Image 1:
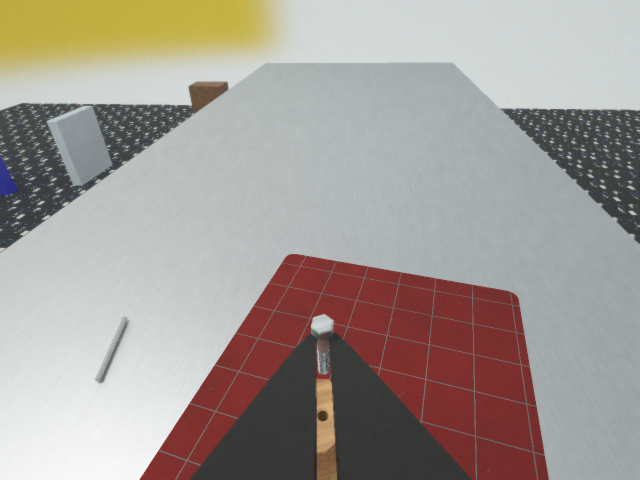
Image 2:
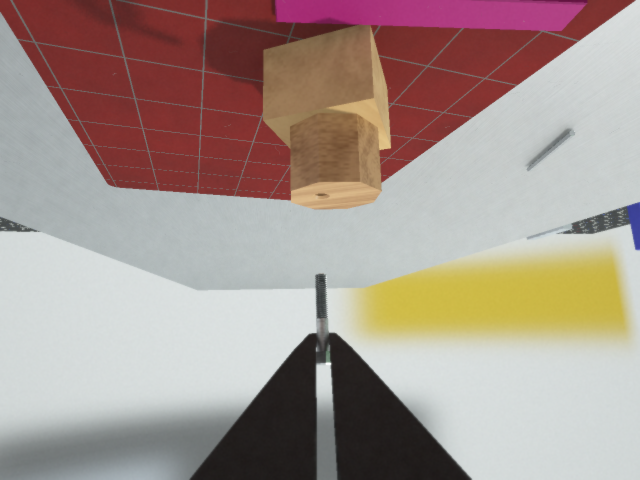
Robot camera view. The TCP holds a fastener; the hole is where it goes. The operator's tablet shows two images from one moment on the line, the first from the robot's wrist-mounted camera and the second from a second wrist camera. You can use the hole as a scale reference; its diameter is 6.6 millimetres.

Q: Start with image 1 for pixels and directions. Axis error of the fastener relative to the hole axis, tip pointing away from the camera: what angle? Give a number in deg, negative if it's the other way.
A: 9.7
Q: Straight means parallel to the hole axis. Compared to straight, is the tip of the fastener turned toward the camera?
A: No
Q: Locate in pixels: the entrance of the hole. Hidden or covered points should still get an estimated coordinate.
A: x=322, y=414
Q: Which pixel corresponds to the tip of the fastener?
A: x=323, y=369
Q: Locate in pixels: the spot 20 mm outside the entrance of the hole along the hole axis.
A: x=322, y=393
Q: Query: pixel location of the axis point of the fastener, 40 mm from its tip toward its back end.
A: x=322, y=326
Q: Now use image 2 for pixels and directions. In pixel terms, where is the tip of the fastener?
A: x=320, y=275
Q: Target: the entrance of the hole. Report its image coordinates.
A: x=320, y=196
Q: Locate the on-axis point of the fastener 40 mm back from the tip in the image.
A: x=323, y=359
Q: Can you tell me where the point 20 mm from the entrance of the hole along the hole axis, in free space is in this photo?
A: x=321, y=234
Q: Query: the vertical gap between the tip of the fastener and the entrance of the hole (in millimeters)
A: 41 mm
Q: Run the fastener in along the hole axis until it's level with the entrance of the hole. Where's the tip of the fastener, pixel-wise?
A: x=318, y=196
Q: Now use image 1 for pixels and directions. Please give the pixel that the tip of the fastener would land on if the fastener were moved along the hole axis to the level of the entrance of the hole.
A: x=324, y=414
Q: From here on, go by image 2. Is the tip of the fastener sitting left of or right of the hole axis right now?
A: left
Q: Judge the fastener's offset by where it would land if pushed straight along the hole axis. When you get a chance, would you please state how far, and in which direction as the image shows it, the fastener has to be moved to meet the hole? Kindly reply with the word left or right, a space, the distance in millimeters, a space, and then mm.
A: right 1 mm
